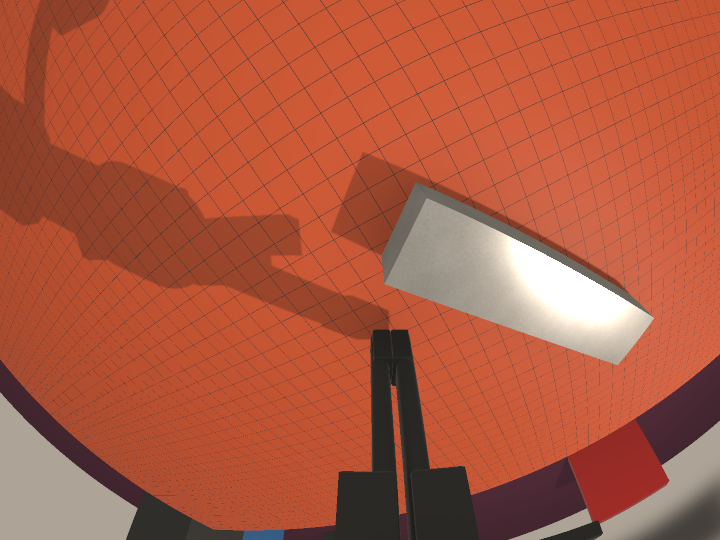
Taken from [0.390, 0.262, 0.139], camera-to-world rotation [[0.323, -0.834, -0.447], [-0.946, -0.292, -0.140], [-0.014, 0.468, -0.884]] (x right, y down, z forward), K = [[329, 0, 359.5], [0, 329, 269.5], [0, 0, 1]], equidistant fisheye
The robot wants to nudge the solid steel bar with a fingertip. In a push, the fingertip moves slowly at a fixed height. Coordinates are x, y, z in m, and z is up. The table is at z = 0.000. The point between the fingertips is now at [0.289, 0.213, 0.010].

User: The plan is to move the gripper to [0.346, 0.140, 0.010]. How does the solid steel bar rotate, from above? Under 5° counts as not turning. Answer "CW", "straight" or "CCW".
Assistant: straight

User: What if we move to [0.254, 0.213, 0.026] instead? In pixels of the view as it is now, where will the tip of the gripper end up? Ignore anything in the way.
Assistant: [366, 408]

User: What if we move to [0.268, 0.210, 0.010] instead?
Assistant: [379, 372]
